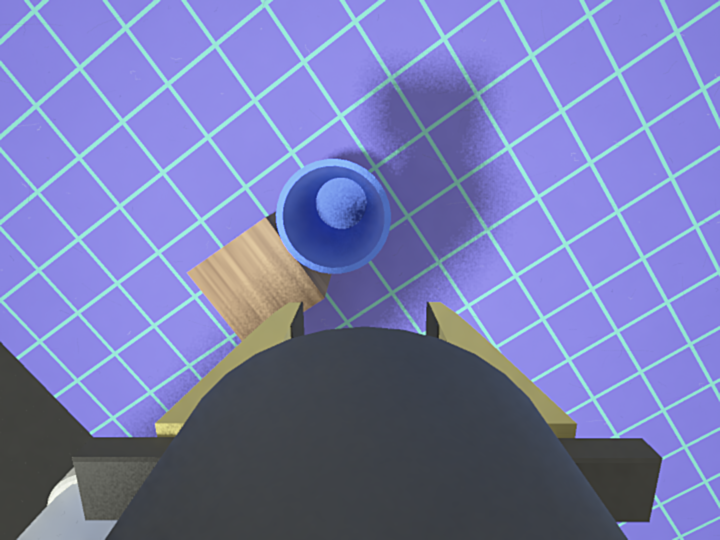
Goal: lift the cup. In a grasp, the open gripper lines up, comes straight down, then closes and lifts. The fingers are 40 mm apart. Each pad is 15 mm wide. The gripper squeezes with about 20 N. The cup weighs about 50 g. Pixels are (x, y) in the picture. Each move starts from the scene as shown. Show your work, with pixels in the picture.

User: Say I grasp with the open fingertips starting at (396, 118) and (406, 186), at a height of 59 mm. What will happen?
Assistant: Way in: clear.
Between the pads: nothing. They close 7 mm to the side of it.
Answer: The fingers miss it, and close on air.

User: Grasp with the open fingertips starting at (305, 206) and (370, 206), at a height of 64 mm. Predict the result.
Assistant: Way in: a finger hits the cup at (380, 197).
Answer: A finger hits the cup on the way in.

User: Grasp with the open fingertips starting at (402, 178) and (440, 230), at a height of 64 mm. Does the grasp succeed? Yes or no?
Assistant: Way in: clear.
Between the pads: nothing. They close 7 mm to the side of it.
Answer: No
